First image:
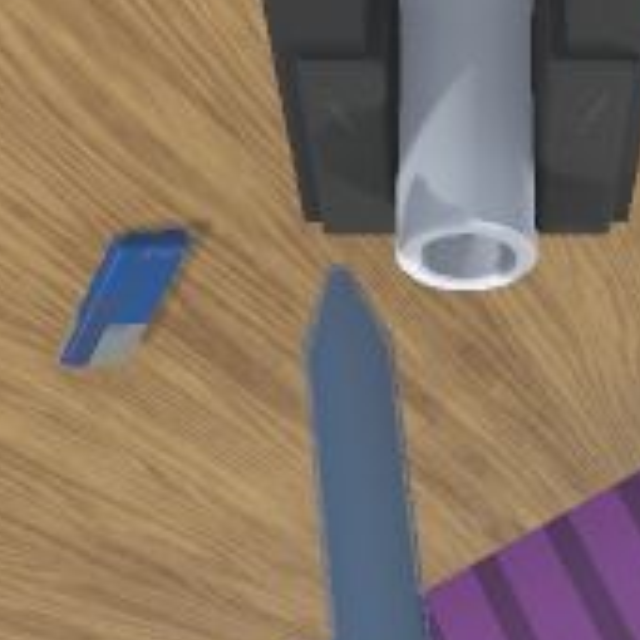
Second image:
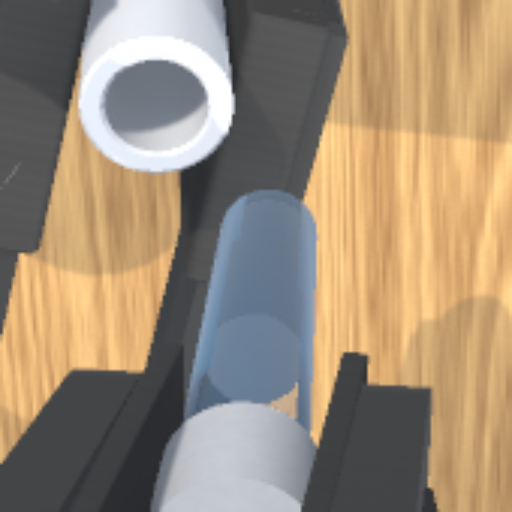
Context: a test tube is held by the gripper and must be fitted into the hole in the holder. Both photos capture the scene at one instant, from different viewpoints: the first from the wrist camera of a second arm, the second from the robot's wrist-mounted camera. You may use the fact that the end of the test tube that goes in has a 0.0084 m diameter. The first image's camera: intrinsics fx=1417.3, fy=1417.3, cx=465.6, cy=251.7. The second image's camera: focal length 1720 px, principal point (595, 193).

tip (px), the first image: (338, 266)
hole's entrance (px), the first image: (466, 259)
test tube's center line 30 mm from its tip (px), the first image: (375, 596)
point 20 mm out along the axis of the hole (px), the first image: (466, 453)
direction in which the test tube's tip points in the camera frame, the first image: [-0.13, -0.93, 0.35]
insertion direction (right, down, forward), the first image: [0.00, -0.87, 0.49]
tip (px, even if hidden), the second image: (271, 208)
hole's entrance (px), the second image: (156, 108)
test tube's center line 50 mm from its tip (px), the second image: (244, 447)
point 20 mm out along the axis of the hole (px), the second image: (158, 212)
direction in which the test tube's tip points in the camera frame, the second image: [-0.14, -0.30, 0.94]
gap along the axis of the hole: 4 mm
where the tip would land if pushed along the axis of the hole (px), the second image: (269, 187)
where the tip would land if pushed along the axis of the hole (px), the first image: (340, 228)

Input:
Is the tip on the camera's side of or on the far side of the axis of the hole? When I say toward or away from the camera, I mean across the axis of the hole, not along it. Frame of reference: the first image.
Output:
camera's side

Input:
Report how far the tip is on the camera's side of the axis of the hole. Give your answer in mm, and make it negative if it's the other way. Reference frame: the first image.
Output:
5

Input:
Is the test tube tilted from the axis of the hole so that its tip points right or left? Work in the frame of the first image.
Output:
left

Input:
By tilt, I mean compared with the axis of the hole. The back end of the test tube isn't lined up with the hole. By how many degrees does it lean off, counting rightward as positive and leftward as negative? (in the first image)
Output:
+8°

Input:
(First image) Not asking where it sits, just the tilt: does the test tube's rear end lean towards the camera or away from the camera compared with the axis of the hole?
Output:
away

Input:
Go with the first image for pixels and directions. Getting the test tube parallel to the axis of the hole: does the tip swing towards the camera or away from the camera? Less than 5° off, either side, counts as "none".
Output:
away

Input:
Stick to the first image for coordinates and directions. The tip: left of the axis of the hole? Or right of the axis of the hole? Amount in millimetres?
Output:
left, 12 mm

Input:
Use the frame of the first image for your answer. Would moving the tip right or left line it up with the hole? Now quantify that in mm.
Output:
right, 12 mm

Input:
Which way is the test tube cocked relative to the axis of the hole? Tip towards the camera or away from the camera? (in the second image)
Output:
away
